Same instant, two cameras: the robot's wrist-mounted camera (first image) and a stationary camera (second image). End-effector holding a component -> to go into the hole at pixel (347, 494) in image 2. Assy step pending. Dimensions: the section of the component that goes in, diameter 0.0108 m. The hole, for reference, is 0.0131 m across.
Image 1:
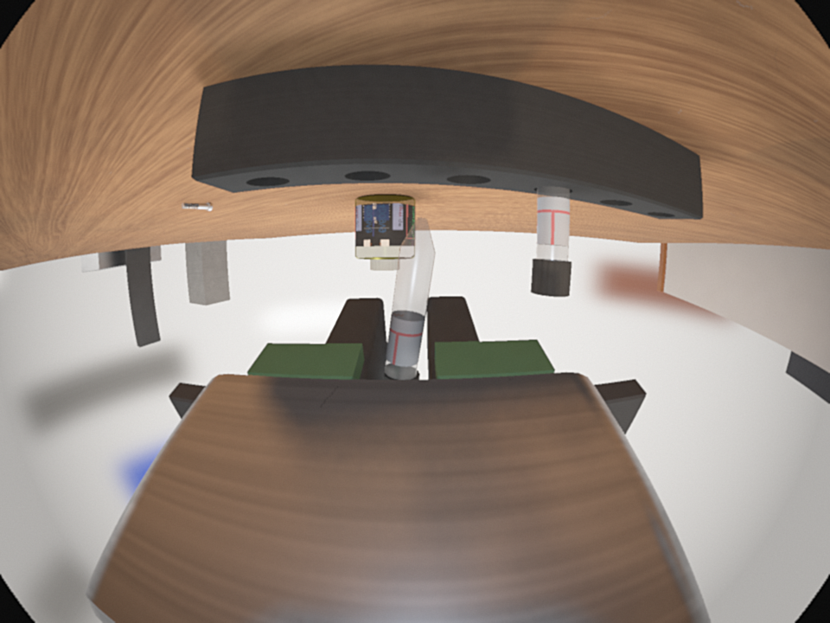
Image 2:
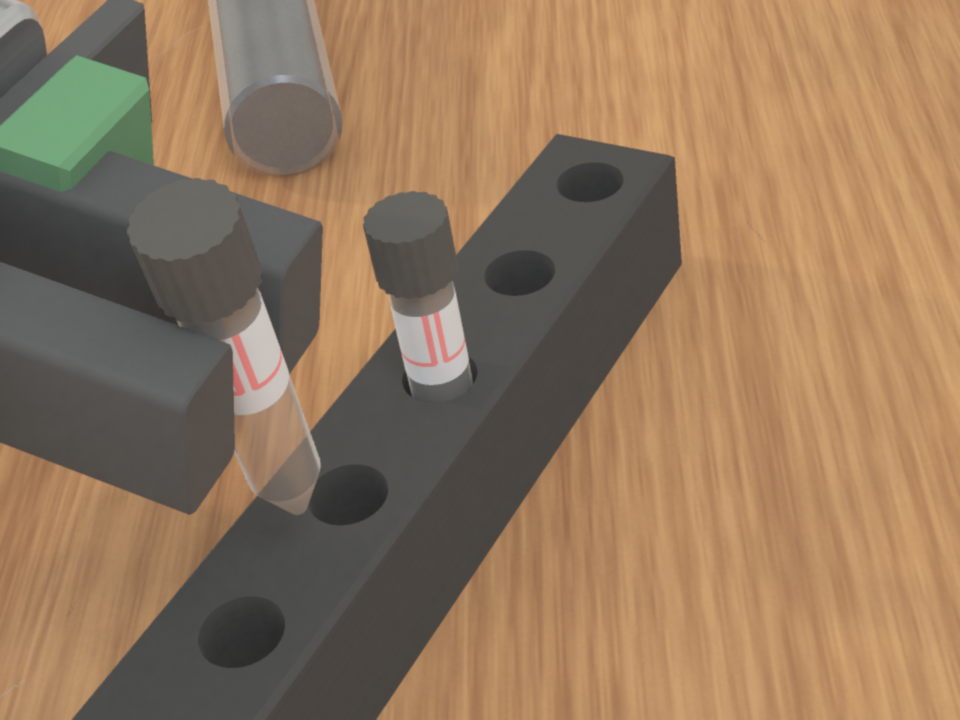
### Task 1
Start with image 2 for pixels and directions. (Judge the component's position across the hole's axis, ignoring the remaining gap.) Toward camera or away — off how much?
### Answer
11 mm toward the camera.
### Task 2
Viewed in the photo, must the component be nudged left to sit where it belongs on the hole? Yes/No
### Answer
No
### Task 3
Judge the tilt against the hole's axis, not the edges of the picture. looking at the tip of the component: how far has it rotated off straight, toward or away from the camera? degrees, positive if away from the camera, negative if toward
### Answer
+9°
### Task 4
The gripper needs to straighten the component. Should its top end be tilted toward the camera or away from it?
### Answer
away
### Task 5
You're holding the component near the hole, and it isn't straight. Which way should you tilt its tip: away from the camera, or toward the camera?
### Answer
toward
